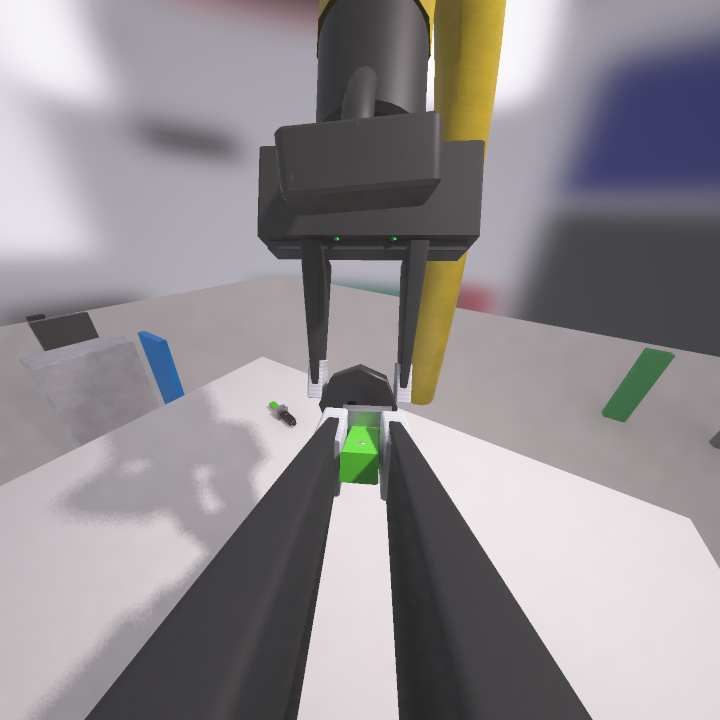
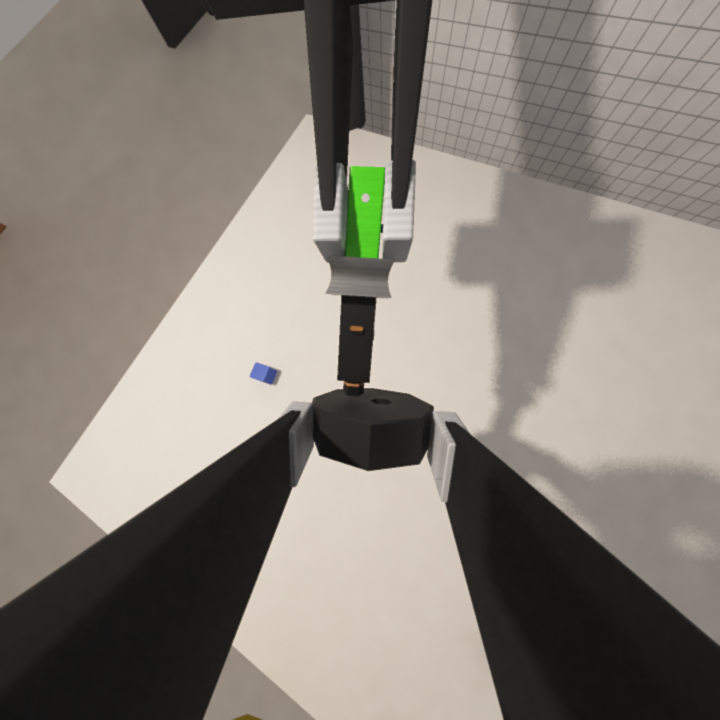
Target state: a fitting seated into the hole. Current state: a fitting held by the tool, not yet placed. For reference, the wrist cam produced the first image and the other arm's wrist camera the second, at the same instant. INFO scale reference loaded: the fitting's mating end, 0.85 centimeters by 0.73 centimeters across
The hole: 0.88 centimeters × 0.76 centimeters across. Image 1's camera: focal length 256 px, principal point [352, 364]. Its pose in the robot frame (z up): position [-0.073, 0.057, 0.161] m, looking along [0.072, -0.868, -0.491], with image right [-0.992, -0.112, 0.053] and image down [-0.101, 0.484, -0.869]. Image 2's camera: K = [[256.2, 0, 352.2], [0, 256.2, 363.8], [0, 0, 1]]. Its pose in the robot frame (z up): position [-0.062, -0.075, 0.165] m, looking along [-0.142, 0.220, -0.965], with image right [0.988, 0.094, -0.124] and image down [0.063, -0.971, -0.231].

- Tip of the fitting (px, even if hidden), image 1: [370, 410]
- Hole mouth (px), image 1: [351, 407]
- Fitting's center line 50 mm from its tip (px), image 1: [365, 438]
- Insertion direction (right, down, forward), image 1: [0.09, -0.15, 0.99]
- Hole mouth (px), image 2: [381, 401]
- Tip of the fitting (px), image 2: [353, 393]
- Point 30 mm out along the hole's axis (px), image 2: [385, 325]
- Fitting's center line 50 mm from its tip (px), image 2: [362, 261]
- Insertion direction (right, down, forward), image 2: [-0.04, 0.99, 0.13]
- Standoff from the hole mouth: 2.4 mm
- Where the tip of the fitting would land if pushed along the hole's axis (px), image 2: [352, 398]
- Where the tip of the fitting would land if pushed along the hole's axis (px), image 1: [370, 409]
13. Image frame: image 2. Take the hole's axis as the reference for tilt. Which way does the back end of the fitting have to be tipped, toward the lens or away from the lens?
Away from the lens
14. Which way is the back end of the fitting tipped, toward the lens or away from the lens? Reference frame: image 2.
Toward the lens
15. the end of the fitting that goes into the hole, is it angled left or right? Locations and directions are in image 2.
left
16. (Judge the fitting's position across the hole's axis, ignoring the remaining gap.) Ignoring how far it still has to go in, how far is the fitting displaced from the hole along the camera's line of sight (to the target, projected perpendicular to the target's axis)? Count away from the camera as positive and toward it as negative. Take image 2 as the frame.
+1.2 mm
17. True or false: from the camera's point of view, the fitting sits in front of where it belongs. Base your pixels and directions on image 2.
False
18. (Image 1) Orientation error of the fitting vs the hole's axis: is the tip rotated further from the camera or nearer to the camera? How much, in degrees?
Further, 5.9°
